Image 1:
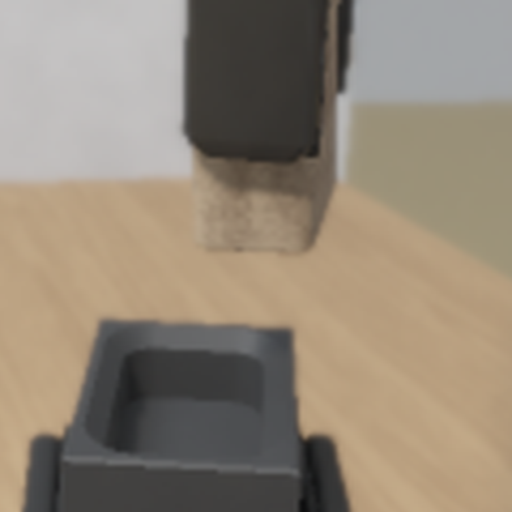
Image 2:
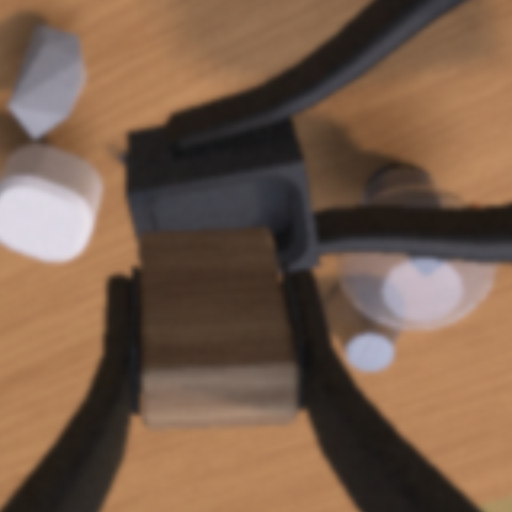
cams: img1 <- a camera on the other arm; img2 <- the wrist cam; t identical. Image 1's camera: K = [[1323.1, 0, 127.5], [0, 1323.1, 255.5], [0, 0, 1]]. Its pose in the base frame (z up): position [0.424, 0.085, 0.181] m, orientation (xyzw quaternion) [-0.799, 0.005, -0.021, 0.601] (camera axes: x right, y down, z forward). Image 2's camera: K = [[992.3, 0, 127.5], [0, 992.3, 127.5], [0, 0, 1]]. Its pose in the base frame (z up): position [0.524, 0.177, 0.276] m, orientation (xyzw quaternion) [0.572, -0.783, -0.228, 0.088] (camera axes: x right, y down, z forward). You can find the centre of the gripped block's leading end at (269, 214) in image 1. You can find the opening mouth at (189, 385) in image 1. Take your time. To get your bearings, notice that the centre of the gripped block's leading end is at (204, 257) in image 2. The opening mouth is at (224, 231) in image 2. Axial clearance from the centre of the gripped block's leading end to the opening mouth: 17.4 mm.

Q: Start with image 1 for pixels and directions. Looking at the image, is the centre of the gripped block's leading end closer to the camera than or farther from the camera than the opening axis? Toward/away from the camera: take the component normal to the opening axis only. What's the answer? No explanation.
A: Farther
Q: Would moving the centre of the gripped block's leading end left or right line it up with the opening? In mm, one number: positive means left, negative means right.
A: 7
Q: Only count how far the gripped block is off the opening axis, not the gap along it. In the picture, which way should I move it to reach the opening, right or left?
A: left
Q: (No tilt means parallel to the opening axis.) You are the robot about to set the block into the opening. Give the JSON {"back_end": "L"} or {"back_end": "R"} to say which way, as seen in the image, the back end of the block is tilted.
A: {"back_end": "L"}
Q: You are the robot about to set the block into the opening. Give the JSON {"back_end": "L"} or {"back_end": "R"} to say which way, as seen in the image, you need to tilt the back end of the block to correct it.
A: {"back_end": "R"}
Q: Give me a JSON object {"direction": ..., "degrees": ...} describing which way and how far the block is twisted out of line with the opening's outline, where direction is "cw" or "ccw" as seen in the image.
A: {"direction": "cw", "degrees": 9}
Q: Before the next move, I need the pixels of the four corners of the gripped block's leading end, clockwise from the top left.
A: (235, 180), (333, 184), (308, 254), (197, 248)
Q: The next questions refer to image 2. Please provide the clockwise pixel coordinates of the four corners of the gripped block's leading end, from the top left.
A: (140, 232), (267, 227), (266, 281), (143, 286)
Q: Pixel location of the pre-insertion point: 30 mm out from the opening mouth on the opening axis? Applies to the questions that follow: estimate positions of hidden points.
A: (239, 343)
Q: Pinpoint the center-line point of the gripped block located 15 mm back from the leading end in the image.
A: (211, 322)
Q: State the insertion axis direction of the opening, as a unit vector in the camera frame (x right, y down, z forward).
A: [0.02, -0.45, 0.89]
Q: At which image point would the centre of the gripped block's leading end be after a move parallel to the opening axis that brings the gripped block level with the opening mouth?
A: (199, 198)
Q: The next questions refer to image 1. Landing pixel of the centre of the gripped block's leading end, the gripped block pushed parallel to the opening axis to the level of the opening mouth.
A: (260, 374)
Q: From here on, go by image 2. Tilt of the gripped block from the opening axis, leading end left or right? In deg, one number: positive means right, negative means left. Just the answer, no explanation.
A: -1
